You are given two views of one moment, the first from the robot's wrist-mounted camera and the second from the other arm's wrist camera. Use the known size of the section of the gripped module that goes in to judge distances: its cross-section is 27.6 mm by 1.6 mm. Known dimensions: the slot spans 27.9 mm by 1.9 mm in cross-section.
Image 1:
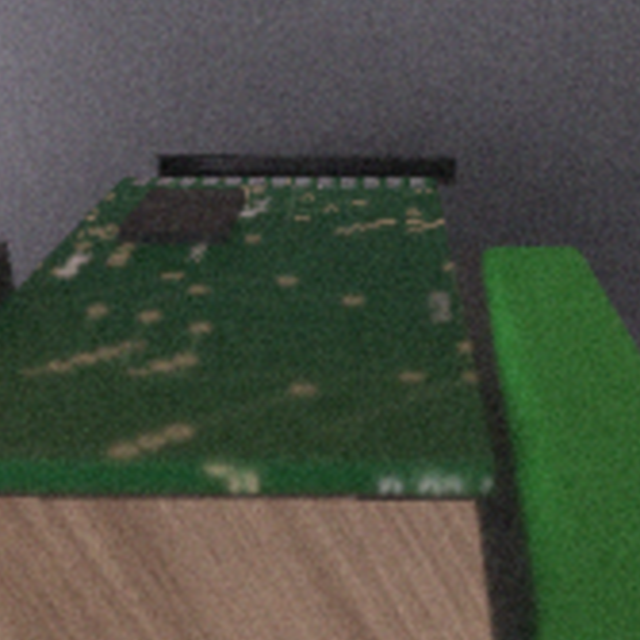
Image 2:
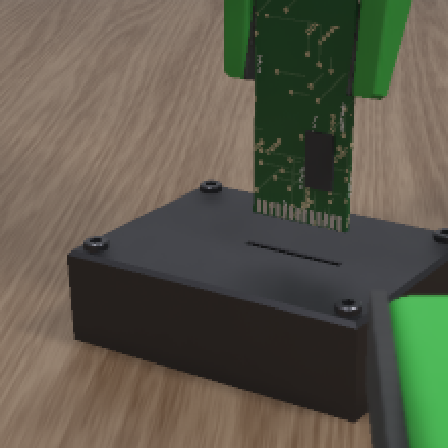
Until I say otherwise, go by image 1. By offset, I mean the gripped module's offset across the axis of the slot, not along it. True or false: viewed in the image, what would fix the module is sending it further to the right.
True
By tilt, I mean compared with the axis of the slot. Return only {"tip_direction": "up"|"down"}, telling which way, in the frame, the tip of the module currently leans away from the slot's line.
{"tip_direction": "up"}
